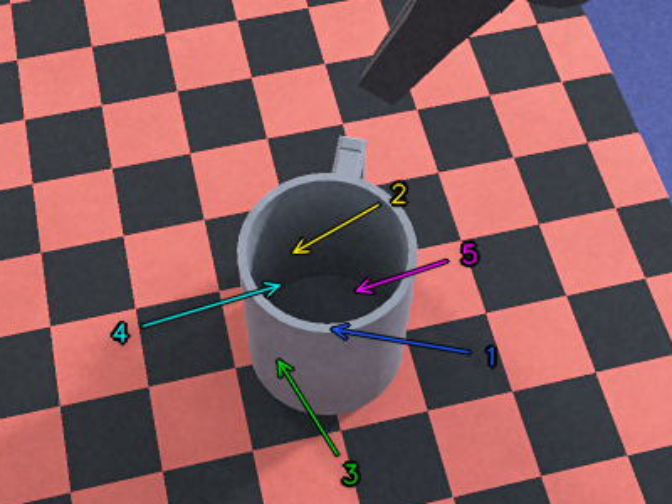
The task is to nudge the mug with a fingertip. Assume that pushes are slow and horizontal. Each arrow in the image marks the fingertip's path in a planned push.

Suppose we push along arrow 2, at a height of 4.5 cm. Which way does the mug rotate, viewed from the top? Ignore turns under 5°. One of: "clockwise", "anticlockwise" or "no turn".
anticlockwise
